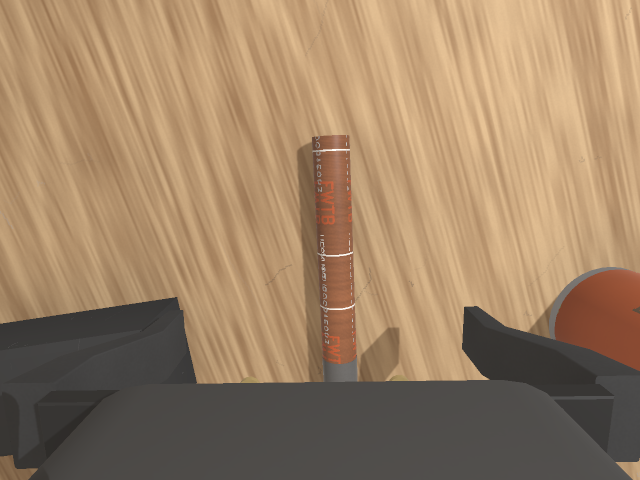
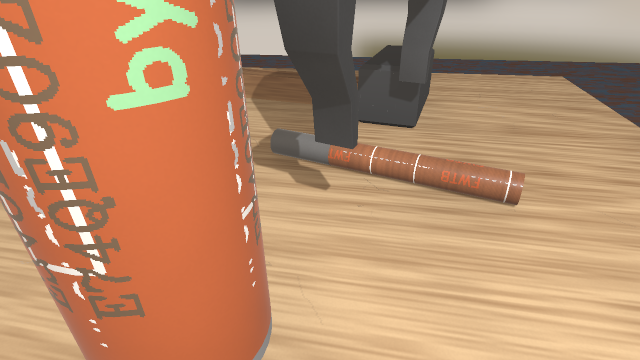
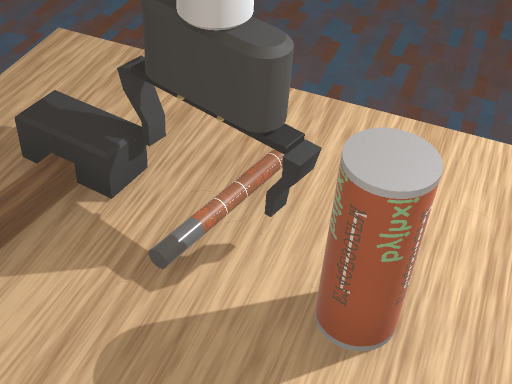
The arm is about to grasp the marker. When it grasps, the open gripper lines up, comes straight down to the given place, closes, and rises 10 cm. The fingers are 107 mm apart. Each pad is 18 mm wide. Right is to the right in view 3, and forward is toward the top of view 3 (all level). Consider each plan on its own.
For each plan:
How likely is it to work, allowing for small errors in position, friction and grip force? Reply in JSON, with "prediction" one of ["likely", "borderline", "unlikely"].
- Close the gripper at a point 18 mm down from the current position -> {"prediction": "unlikely"}
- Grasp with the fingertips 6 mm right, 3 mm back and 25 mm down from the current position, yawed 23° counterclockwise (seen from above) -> {"prediction": "unlikely"}
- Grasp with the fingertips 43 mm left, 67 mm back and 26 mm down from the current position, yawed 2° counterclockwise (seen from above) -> {"prediction": "unlikely"}
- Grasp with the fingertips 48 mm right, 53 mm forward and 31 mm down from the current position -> {"prediction": "likely"}
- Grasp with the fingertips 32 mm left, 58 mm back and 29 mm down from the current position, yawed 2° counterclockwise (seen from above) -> {"prediction": "borderline"}
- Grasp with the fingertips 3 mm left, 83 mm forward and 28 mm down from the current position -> {"prediction": "unlikely"}
